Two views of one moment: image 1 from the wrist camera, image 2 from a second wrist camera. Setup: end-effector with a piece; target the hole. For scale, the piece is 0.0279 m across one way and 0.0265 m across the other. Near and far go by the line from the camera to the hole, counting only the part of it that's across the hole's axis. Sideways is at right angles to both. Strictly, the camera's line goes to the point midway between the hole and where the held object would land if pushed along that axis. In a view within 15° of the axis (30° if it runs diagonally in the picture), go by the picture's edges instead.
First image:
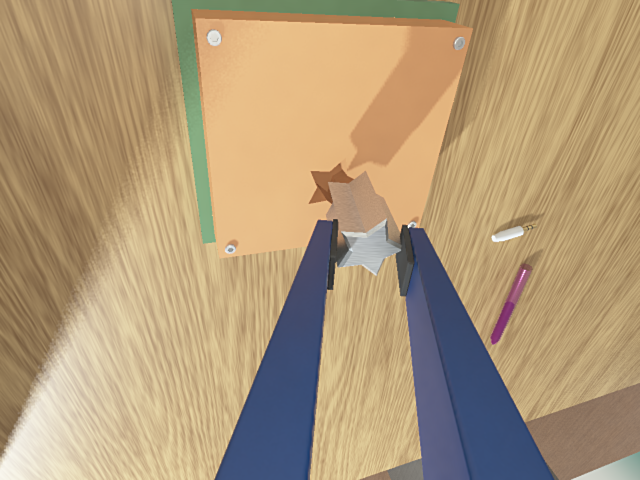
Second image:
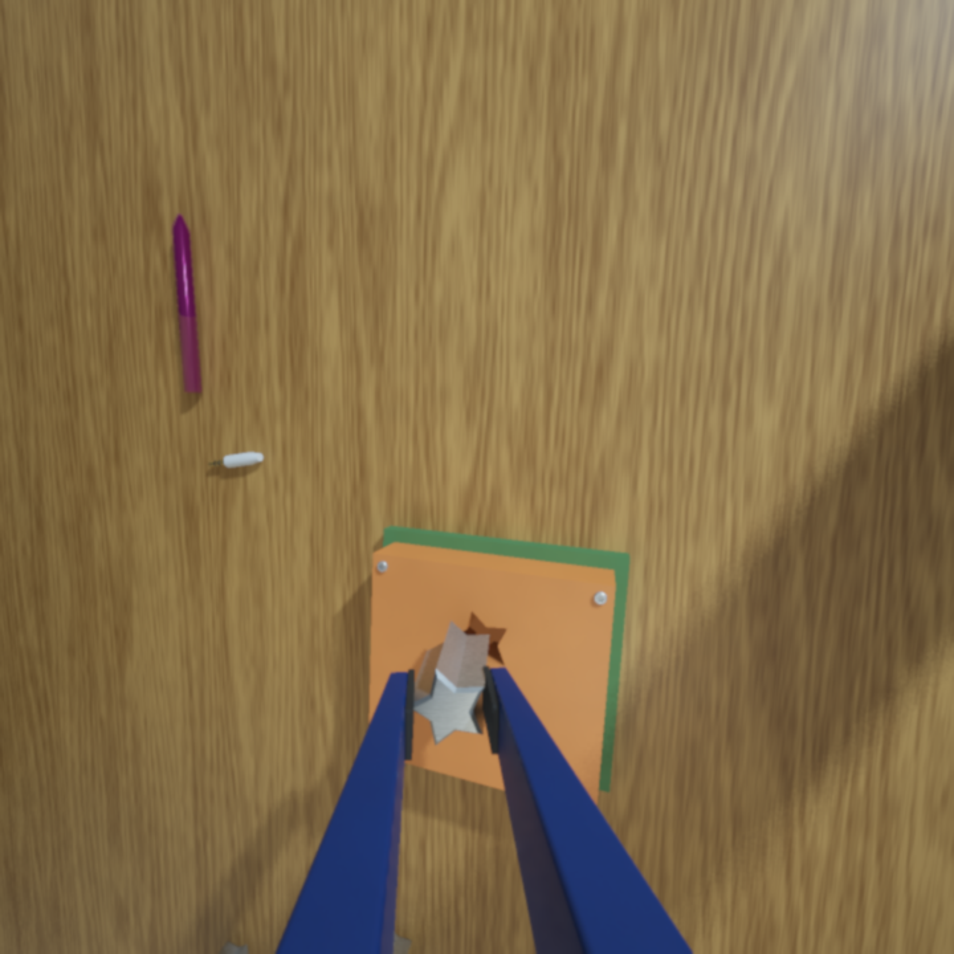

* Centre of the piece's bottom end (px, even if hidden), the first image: [352, 197]
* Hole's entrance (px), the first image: [333, 185]
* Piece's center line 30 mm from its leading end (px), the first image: [365, 235]
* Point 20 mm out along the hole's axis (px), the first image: [348, 207]
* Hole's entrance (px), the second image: [480, 642]
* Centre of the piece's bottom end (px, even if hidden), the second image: [461, 651]
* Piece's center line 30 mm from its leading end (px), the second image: [452, 693]
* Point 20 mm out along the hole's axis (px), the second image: [466, 665]
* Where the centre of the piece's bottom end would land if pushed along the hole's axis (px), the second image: [468, 639]
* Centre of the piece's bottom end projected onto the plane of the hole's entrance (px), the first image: [343, 185]
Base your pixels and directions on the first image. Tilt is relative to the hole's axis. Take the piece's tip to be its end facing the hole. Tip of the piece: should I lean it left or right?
Left.
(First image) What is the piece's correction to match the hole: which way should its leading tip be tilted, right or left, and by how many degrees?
Left, 9 degrees
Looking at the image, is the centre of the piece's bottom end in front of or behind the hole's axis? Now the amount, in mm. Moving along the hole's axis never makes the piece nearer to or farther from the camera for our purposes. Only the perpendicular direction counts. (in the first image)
Behind, 3.5 mm
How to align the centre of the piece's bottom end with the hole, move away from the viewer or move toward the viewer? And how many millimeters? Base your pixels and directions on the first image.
Toward, 3.5 mm
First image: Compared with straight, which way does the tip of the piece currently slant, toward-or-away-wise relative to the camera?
Away from the camera
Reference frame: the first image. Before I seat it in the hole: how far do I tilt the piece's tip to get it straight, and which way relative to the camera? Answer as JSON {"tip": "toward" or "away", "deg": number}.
{"tip": "toward", "deg": 7}
